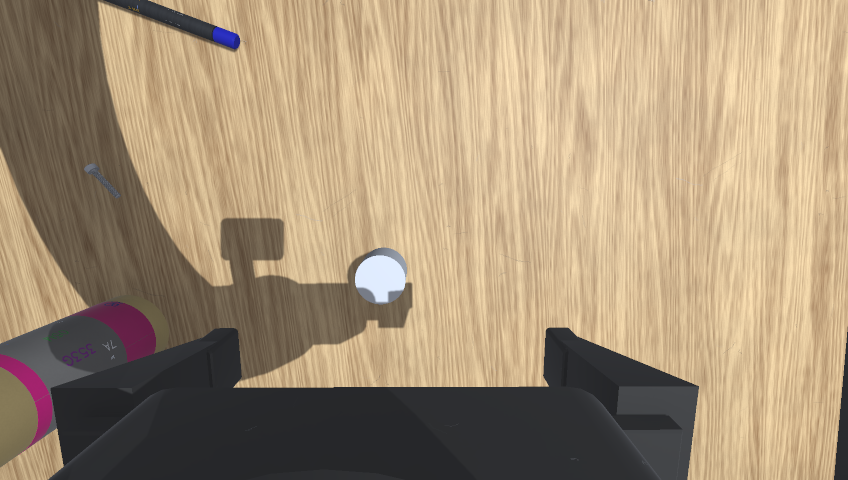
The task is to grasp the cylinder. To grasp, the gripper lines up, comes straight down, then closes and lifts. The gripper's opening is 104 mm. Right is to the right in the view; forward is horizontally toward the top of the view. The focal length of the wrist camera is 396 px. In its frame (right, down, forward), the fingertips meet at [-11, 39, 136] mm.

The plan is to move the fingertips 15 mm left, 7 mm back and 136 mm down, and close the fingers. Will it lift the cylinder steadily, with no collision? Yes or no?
Yes

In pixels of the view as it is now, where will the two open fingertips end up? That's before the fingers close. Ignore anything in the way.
[308, 273] and [461, 273]

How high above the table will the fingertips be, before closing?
24 mm

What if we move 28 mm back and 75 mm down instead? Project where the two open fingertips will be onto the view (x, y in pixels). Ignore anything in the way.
[307, 339] and [499, 338]

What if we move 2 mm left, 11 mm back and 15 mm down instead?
[255, 363] and [527, 362]
